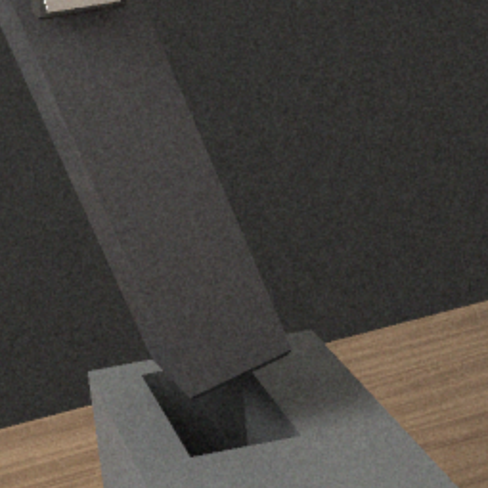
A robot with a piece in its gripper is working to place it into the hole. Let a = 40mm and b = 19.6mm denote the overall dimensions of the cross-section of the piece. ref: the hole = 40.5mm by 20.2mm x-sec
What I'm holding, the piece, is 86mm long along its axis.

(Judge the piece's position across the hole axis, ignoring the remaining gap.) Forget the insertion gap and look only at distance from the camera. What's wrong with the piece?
Too far from the camera.
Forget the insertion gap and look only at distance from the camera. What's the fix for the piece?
Move it toward the camera.
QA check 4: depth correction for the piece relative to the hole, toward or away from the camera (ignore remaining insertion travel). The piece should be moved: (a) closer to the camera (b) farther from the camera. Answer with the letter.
a
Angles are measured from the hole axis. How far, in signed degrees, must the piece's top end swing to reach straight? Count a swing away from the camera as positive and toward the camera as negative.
-8°
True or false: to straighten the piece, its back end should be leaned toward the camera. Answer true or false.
true
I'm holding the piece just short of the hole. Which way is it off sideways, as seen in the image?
Right.
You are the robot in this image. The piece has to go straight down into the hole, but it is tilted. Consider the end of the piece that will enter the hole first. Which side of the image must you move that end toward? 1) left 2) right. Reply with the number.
1
